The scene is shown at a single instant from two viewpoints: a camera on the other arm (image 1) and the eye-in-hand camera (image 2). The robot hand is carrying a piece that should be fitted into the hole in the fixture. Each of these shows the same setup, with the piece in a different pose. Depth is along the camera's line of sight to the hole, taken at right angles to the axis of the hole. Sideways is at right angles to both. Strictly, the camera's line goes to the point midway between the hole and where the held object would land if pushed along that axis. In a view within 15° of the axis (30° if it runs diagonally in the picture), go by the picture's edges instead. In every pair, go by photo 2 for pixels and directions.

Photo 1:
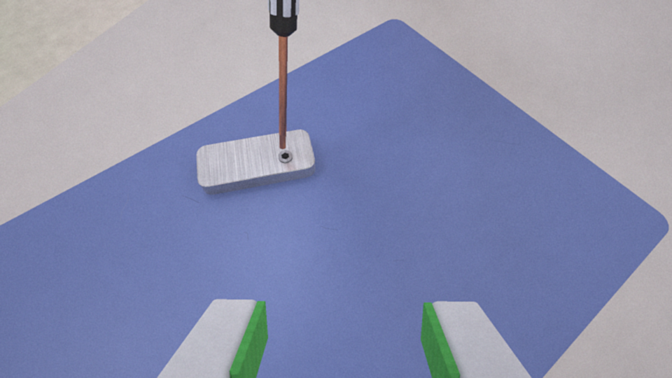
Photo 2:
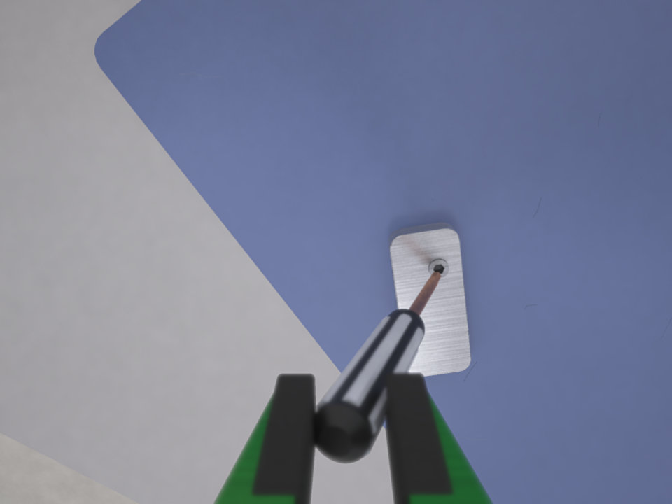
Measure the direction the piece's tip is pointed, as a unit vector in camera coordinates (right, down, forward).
[0.31, -0.19, 0.93]

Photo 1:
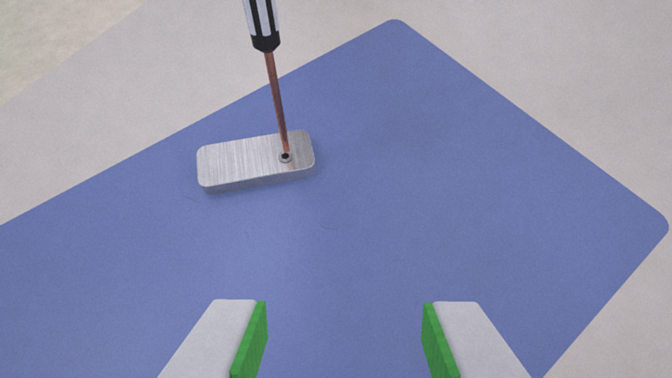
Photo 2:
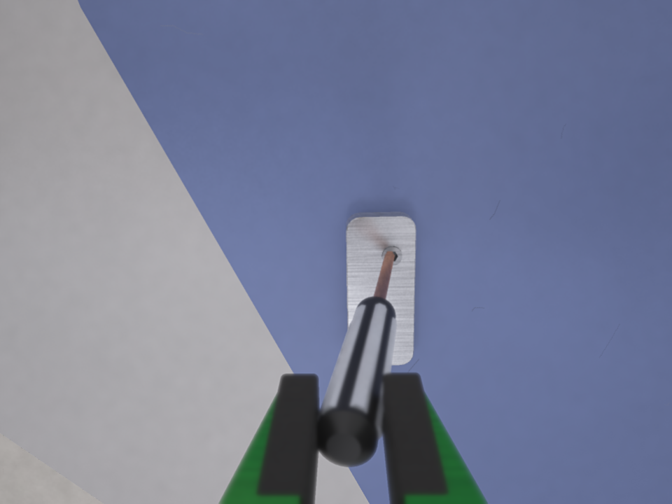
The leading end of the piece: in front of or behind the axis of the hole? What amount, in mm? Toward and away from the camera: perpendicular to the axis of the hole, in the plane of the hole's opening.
In front, 1.9 mm
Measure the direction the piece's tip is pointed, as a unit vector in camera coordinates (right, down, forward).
[0.16, -0.26, 0.95]

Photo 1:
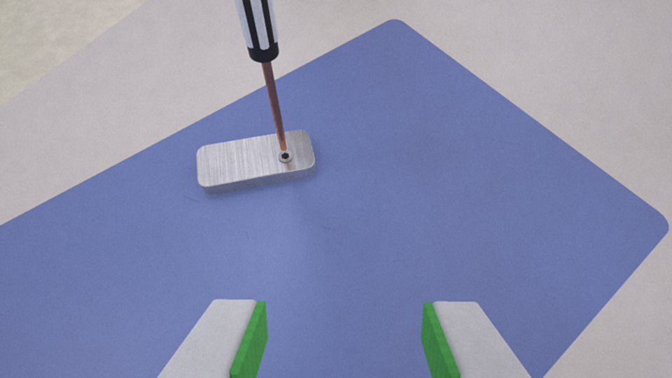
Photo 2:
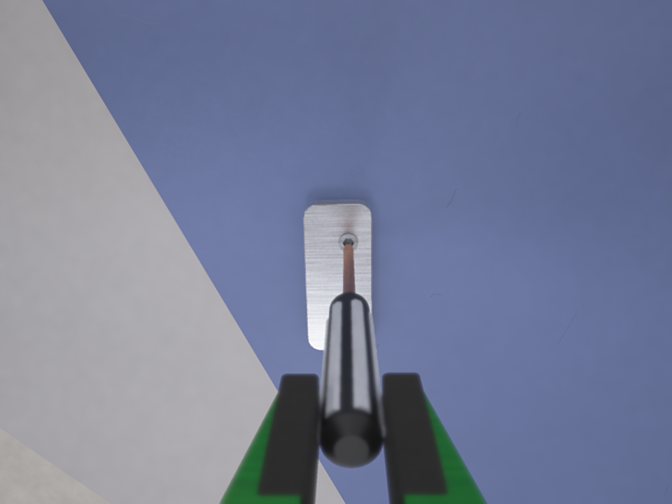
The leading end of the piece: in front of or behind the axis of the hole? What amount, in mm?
0.0 mm
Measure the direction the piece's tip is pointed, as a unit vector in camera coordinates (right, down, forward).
[0.02, -0.29, 0.96]

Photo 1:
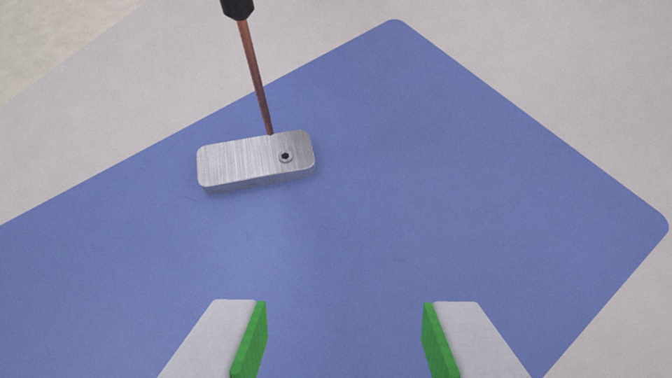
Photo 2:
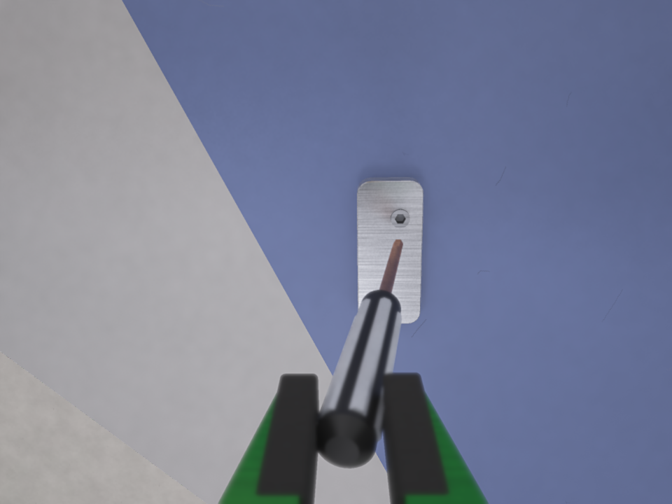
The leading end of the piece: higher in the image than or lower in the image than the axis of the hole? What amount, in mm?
Lower, 5.7 mm
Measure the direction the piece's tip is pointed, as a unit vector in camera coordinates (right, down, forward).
[0.18, -0.31, 0.93]

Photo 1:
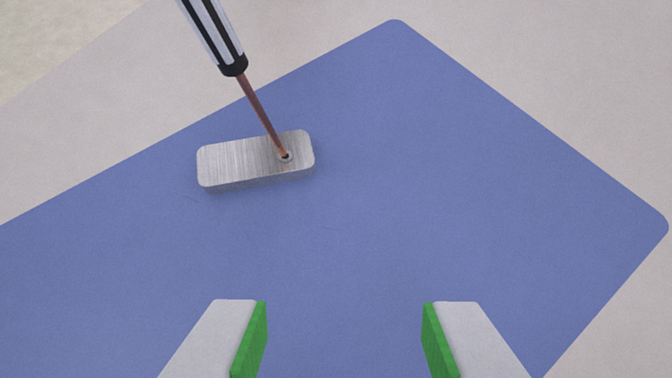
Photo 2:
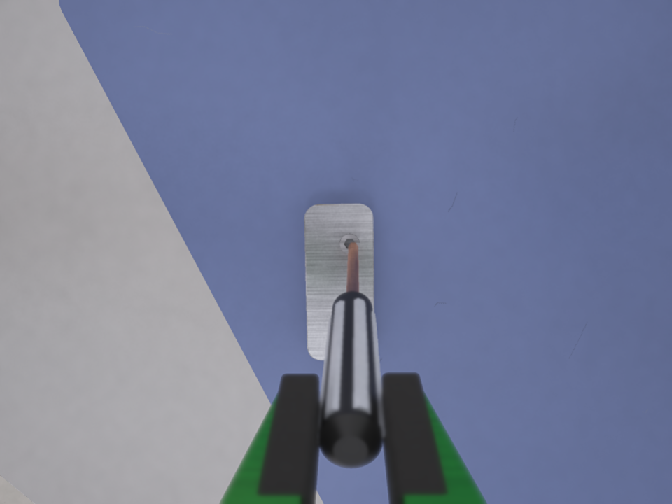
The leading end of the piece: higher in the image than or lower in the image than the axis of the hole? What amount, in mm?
Lower, 0.7 mm
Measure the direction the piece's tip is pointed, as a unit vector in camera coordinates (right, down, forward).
[0.03, -0.30, 0.95]
